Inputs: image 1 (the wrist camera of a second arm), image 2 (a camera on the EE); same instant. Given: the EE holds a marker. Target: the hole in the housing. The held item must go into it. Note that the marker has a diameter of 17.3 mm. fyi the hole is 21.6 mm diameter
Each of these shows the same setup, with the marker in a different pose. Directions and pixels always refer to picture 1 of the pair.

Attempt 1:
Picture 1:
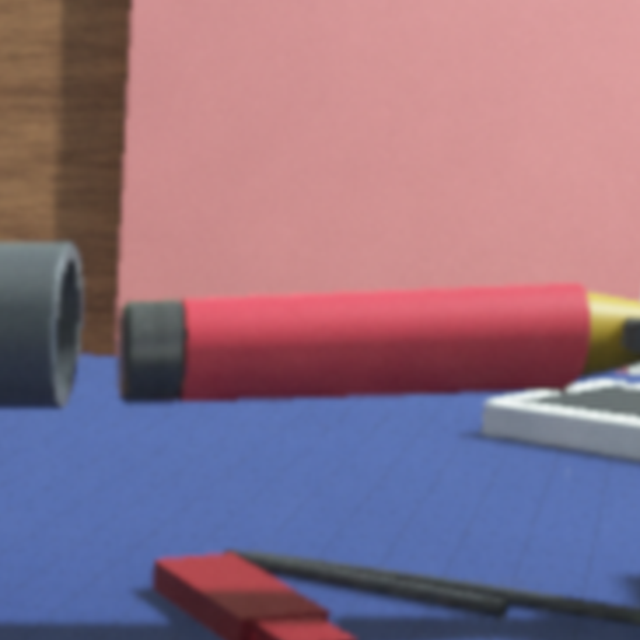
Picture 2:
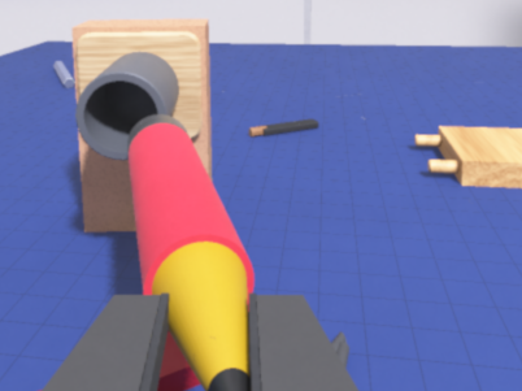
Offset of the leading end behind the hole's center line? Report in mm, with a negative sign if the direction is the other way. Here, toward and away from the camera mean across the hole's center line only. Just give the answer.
12.2

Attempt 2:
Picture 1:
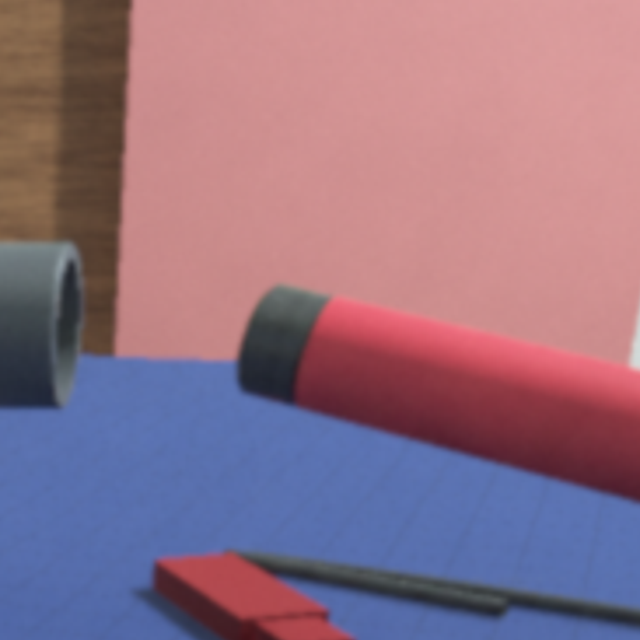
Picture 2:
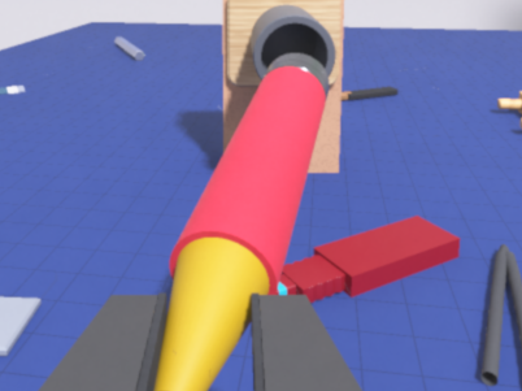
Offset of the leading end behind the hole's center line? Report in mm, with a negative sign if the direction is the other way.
-2.0

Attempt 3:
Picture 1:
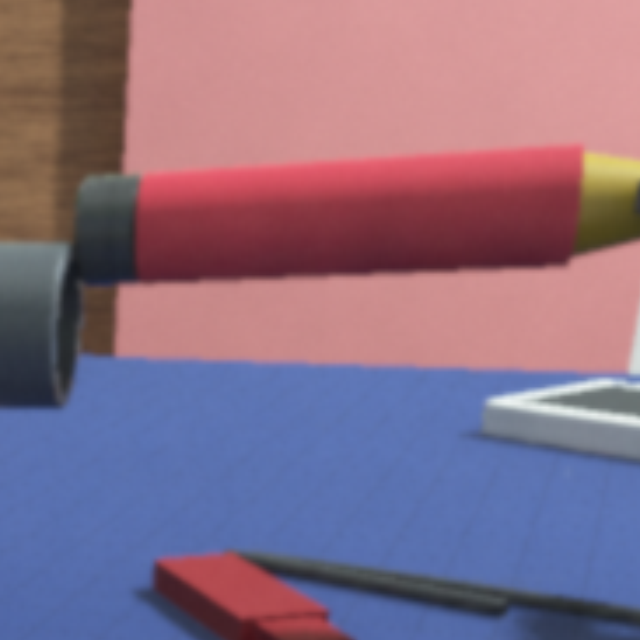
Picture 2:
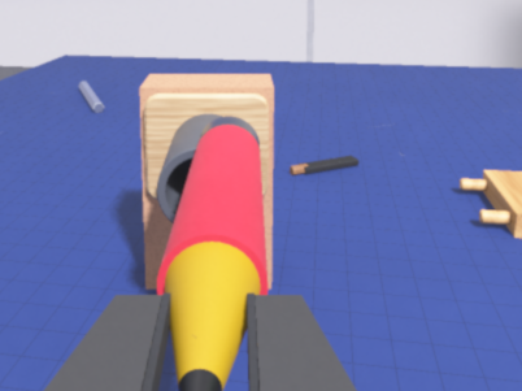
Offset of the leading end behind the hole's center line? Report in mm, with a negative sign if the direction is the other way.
6.4

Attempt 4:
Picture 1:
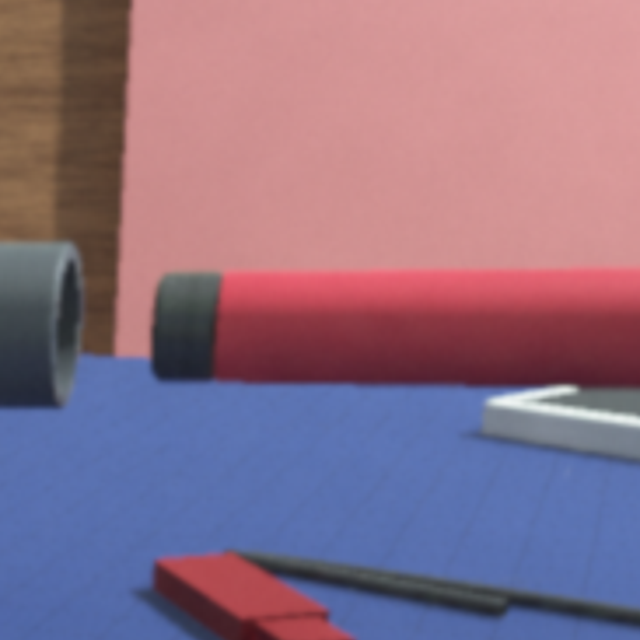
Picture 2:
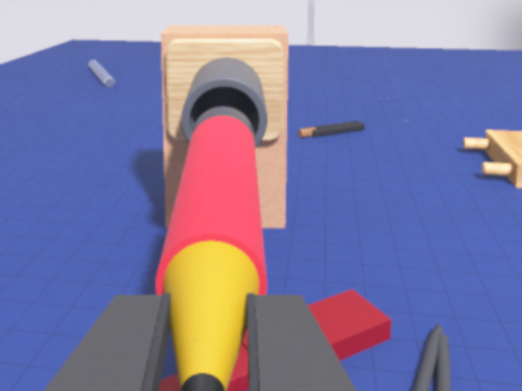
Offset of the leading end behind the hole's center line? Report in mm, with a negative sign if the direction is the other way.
0.0

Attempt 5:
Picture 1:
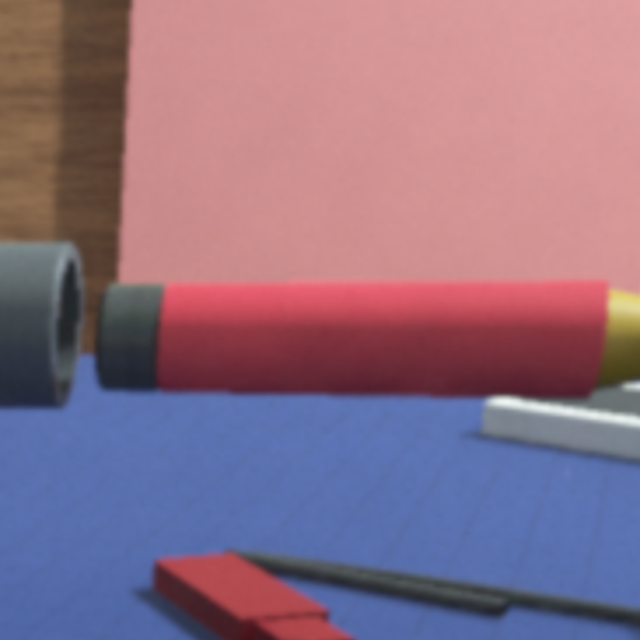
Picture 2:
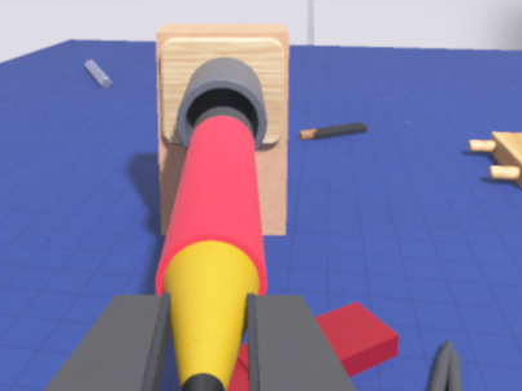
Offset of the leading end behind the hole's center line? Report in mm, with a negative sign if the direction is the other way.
0.6
